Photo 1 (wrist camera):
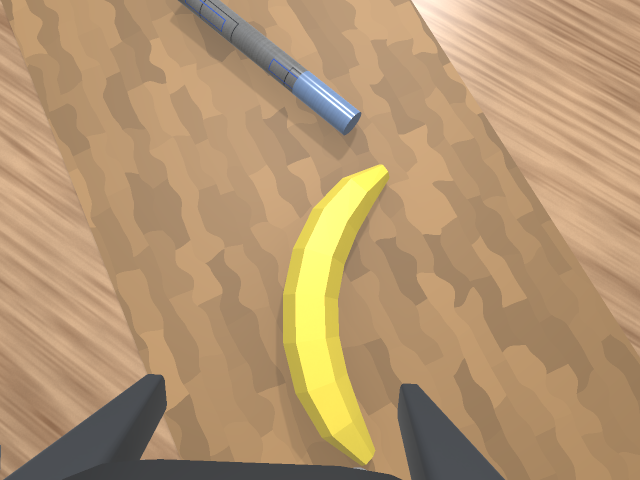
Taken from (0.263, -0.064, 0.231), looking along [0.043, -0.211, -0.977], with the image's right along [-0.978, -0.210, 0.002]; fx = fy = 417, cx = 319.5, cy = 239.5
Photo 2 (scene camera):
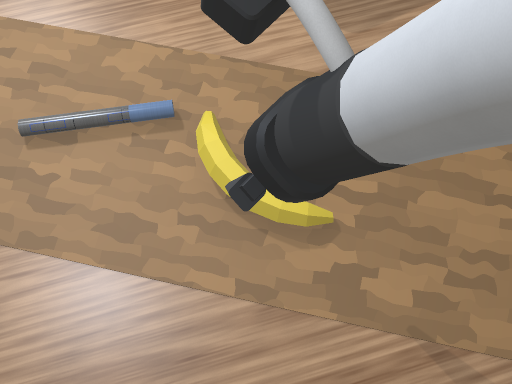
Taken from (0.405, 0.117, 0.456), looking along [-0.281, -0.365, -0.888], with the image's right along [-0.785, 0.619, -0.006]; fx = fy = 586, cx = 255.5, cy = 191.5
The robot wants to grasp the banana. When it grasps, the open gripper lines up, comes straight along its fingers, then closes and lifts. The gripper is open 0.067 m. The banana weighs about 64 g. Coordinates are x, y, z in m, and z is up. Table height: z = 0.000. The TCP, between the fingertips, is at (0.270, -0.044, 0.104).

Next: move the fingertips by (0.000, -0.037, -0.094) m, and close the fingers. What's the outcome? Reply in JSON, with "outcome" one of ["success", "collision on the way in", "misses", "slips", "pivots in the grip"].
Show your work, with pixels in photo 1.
Open fingertips: (250, 293) and (377, 297)
Their height above the table: 0.010 m
Way in: clear.
The fingers overlap it by 0.021 m from their tips.
Width at the pads: 0.029 m
Once gripped, the pads press on it about 5° from head-on.
Weight: about 64 g
Center of mass: (326, 298)
The pads can hold that.
Answer: {"outcome": "success"}

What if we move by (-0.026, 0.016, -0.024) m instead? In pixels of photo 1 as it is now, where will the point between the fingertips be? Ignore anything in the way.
(353, 451)

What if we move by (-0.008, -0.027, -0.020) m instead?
(326, 311)
